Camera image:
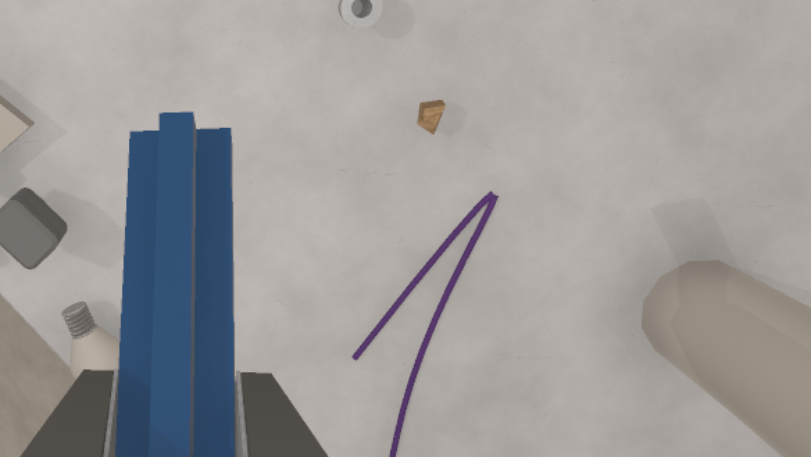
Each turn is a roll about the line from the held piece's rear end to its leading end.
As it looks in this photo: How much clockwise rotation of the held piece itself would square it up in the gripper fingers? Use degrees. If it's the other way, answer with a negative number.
6.3

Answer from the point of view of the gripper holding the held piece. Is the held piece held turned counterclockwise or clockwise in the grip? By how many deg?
counterclockwise, 6.3°

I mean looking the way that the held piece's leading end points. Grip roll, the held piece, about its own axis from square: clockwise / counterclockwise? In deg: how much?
counterclockwise, 6.3°

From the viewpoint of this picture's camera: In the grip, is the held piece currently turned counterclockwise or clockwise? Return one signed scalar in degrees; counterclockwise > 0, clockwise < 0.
6.3
